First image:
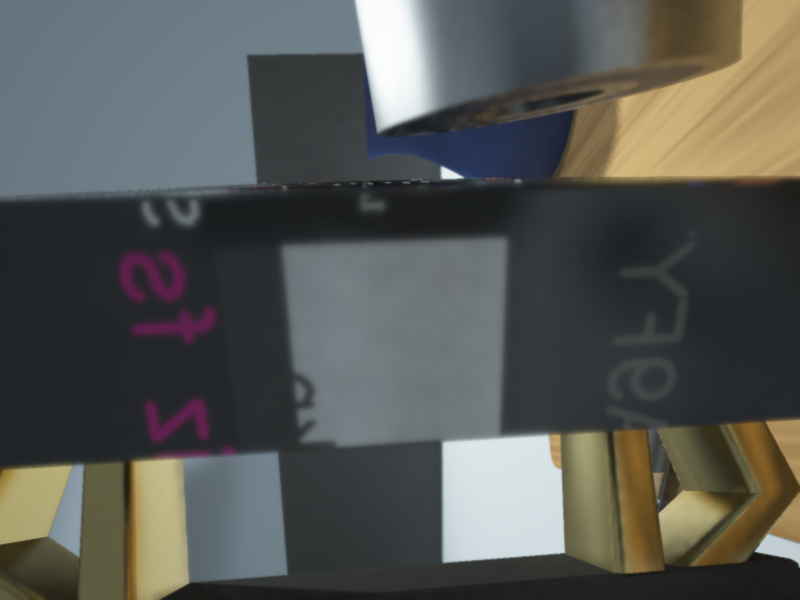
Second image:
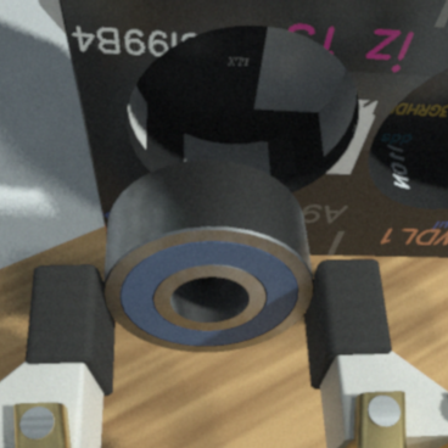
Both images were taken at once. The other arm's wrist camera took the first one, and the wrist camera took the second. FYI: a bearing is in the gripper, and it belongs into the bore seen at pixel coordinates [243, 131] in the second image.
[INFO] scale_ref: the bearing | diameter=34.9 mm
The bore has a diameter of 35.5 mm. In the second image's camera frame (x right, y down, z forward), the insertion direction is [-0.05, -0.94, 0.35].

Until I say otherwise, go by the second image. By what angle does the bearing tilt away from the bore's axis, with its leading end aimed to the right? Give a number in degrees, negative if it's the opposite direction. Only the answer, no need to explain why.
-1
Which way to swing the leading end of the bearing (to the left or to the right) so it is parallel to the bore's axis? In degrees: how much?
right, 1°
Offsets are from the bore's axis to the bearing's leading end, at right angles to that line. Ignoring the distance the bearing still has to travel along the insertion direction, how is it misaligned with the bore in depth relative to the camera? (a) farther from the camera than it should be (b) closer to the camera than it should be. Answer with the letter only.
a
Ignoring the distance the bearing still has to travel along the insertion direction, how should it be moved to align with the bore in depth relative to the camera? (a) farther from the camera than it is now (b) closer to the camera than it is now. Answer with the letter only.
b
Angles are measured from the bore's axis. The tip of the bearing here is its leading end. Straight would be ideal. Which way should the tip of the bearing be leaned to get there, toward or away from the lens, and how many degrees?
Toward the lens, 8°
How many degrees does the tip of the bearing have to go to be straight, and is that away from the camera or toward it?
8°, toward the camera
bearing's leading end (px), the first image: (537, 105)
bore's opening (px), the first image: (374, 184)
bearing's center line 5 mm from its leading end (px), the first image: (533, 54)
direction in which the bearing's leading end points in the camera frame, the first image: [0.17, 0.95, 0.27]
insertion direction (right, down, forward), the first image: [0.03, 0.96, 0.26]
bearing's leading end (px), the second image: (207, 238)
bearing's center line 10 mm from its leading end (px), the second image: (209, 283)
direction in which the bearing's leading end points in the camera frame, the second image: [-0.06, -0.88, 0.48]
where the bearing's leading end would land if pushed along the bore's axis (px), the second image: (206, 202)
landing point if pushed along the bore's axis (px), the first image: (534, 180)
